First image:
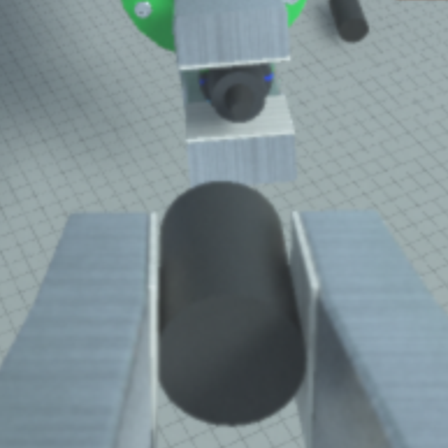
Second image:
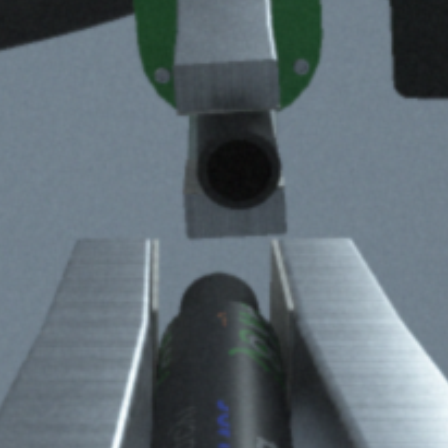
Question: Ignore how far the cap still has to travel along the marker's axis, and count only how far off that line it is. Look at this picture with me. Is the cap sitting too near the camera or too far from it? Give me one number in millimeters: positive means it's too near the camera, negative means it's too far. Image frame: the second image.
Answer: -6.2 mm

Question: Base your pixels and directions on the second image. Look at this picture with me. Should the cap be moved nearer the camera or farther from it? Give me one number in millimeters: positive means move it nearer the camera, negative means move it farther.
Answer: +6.2 mm

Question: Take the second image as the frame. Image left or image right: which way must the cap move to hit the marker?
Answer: Image left

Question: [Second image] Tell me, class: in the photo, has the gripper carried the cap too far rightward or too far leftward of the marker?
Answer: It has carried it too far rightward.

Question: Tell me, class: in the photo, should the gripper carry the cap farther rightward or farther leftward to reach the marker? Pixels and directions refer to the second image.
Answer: It should carry it farther leftward.
